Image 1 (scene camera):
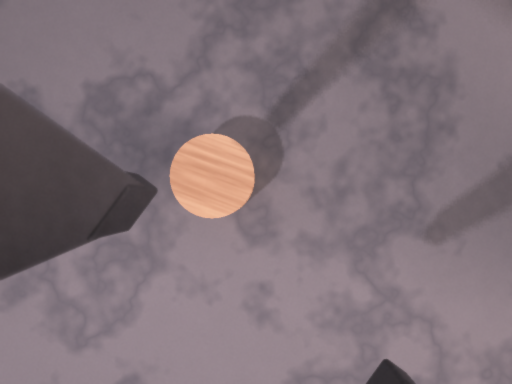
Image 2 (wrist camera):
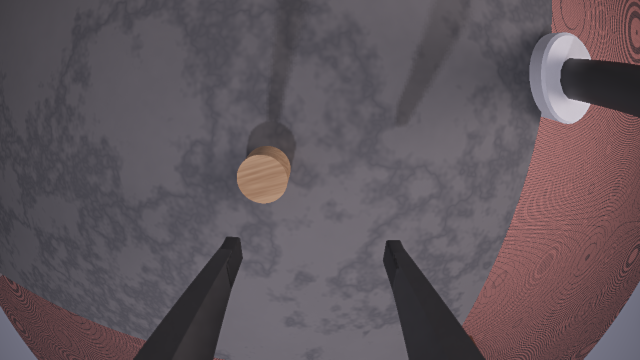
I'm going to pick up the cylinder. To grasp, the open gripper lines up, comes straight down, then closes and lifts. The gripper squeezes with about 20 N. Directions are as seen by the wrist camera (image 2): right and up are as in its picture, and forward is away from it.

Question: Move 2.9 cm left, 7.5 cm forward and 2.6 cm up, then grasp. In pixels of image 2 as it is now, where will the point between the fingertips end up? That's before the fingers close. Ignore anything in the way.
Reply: (279, 197)

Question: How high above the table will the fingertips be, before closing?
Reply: 0.7 cm

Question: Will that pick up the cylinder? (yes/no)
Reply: no
